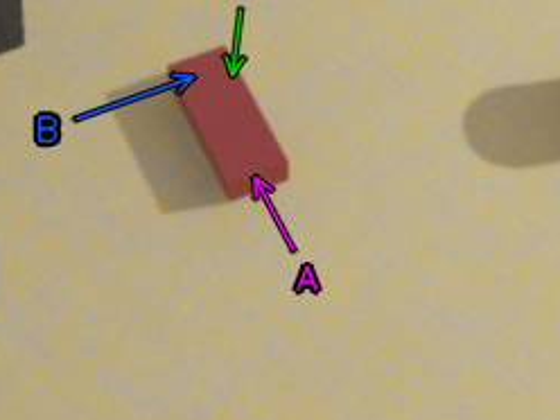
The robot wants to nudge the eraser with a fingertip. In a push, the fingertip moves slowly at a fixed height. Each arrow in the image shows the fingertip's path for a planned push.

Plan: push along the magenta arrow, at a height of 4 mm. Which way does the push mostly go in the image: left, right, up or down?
up

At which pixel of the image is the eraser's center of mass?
[227, 122]

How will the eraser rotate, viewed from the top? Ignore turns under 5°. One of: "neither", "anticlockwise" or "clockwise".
neither
